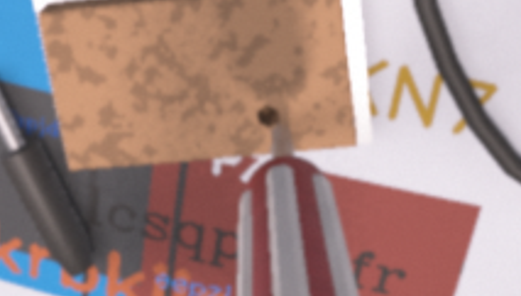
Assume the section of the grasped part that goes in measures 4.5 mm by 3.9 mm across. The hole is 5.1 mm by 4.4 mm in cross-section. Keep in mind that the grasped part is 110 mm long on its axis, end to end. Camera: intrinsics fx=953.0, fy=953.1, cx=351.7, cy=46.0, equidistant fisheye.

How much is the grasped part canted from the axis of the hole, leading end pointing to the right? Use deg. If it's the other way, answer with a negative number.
-4
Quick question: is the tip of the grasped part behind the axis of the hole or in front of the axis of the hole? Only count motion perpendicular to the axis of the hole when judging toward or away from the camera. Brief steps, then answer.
Leading end at (281, 134), hole at (267, 116)
Gap along the axis ≈ 3.7 mm
Pushed straight in, it lands at (281, 126)
Its miss has a component of 8.1 px away from the viewer
Scale that way ≈ 4.48 px/mm
Offset = 8.1 / 4.48 = 1.8 mm
So: Behind
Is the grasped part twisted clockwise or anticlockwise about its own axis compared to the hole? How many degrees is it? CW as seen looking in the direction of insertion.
Hard to tell from this view: probably between 24 deg clockwise and 5 deg anticlockwise. I'd look again from closer, or from another side.
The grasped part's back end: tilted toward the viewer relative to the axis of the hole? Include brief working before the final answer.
Leading end at (281, 134)
50 mm back along its center line: (291, 227)
If it were straight, that would be at (264, 267)
The difference has a component of 40.9 px toward the viewer
At about 5.58 px/mm, that's 40.9 / 5.58 = 7.3 mm
Its back end leans asin(7.3 / 50) = 8° that way, so its leading end points away from the viewer
So: Yes
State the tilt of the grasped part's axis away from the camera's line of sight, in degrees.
17
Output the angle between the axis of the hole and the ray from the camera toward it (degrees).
24
